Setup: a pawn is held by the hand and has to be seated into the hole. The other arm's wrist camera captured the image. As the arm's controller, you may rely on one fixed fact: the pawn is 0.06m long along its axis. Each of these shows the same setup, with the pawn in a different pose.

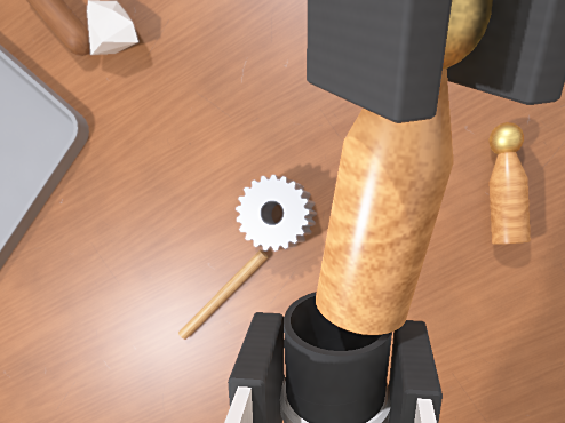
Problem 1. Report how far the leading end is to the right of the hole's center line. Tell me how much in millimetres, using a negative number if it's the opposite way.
4.3
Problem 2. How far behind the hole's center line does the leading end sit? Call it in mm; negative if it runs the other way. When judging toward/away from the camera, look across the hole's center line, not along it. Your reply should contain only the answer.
2.3
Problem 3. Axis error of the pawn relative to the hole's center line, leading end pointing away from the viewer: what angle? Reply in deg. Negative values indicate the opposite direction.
-2

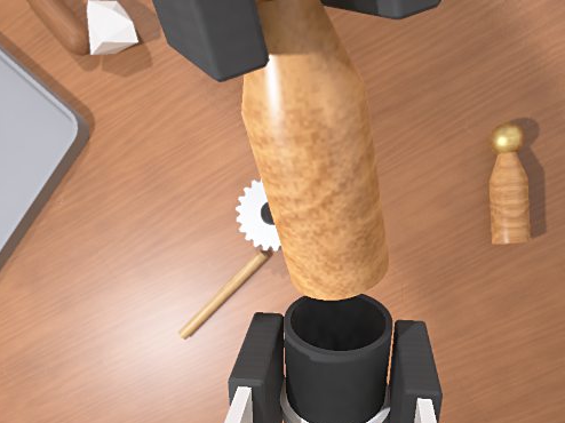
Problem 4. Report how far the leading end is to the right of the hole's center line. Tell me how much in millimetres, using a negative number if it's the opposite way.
-0.1
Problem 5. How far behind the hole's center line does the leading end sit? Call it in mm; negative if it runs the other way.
0.0
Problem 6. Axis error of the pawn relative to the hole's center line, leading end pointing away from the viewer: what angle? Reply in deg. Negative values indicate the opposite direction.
8

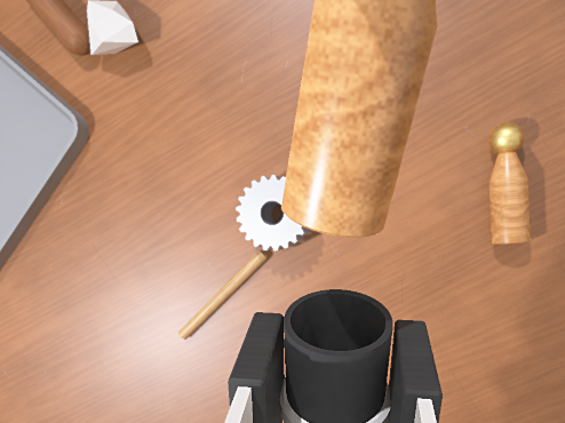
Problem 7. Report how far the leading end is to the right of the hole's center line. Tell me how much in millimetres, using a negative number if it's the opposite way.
-1.6
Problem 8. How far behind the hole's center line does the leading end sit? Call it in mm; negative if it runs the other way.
0.8
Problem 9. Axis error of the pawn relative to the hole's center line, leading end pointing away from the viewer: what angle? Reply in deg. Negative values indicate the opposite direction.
-6

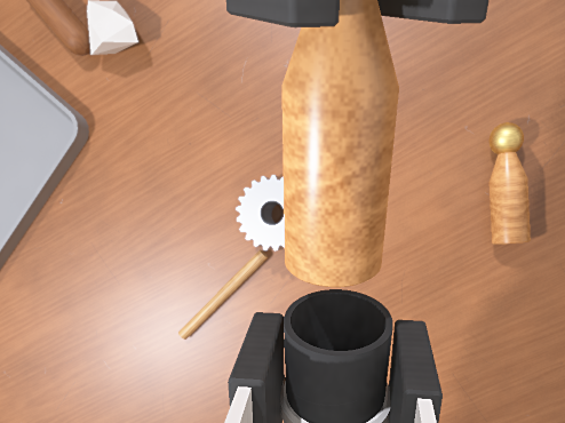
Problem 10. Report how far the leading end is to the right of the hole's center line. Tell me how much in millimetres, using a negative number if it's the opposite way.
-1.3
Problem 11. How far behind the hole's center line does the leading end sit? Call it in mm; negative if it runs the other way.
2.8
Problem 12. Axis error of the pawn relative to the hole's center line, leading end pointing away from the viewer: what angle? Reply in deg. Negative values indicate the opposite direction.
-1

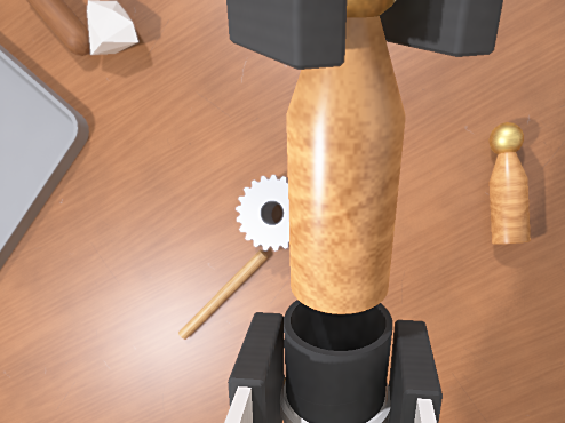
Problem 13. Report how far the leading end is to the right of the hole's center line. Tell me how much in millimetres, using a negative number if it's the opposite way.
0.0
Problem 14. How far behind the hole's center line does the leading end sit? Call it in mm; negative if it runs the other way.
0.0
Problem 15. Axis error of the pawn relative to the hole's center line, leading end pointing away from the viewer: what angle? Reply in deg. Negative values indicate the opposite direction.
0

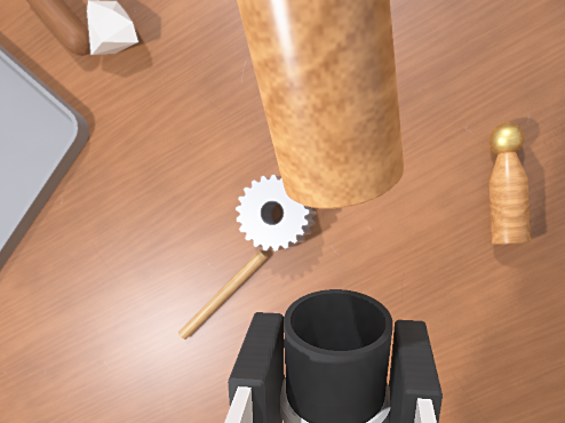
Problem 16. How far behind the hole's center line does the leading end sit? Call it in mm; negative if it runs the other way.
-5.9
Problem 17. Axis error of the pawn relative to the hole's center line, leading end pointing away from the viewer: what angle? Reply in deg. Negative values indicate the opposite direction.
6

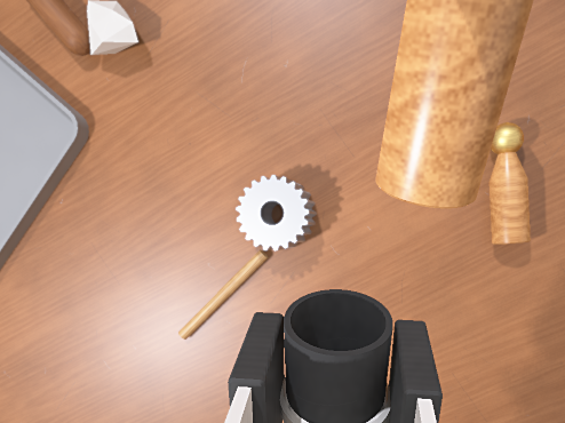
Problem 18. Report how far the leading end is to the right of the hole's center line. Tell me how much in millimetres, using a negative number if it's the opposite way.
14.0
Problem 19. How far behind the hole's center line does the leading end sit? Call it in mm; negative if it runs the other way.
9.4
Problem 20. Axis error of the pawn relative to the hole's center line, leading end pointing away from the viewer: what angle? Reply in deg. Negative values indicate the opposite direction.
-2

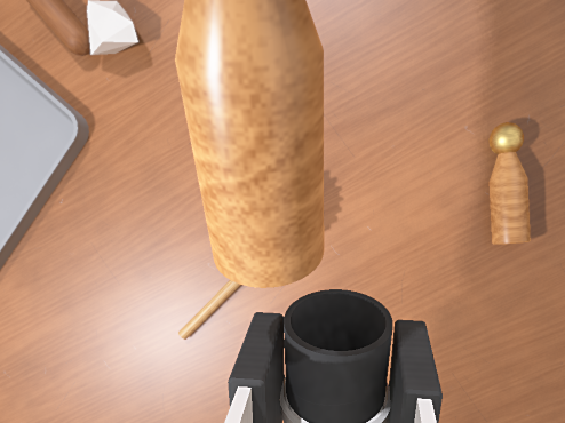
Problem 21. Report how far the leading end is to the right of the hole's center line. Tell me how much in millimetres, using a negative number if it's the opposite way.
-12.2
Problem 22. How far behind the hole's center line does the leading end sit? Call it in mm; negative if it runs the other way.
-5.7
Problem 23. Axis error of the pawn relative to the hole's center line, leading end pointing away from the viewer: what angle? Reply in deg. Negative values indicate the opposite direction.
9
